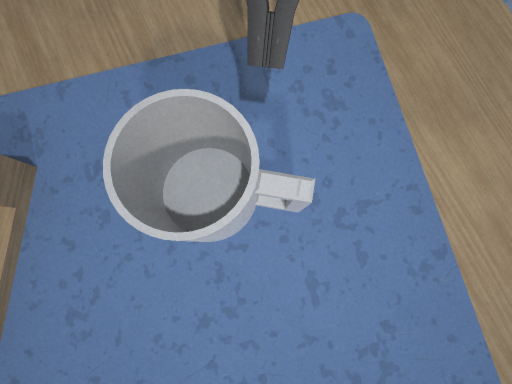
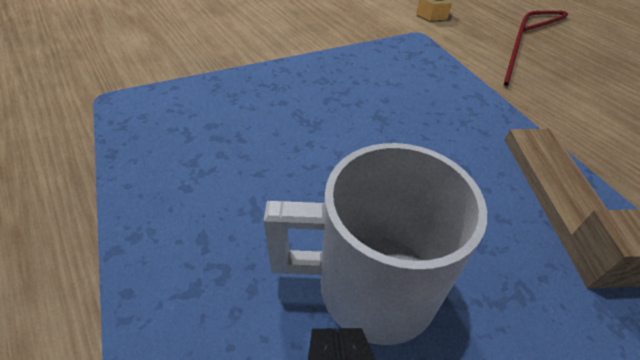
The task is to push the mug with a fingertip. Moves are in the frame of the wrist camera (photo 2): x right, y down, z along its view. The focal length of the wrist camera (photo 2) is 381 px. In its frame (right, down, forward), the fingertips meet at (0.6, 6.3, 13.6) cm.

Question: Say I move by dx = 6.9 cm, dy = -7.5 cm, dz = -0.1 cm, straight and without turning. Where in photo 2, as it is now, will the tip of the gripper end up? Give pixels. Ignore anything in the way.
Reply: (530, 146)

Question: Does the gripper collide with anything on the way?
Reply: No

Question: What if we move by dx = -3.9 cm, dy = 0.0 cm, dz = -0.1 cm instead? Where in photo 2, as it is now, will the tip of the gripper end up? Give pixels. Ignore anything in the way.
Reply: (227, 356)

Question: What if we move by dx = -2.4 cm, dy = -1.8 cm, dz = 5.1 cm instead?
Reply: (283, 269)

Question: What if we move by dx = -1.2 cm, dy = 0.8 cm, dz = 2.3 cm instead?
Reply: (306, 349)

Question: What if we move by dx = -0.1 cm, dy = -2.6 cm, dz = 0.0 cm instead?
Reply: (333, 282)

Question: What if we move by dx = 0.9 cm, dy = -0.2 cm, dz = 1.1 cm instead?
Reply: (358, 336)

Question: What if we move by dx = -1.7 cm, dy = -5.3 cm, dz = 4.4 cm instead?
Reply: (296, 201)

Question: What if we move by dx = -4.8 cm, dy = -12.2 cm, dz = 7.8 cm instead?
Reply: (245, 74)

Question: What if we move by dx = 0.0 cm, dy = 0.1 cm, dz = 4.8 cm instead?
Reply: (332, 311)
